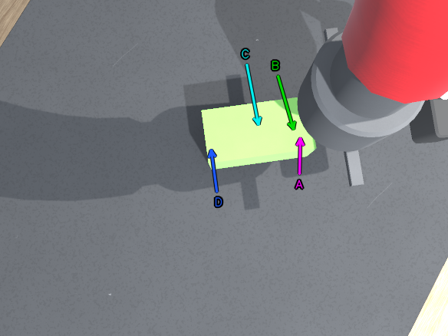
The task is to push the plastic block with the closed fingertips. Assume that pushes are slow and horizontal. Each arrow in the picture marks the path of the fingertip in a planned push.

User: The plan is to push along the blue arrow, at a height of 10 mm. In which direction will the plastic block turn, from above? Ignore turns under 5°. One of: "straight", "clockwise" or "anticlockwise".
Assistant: clockwise
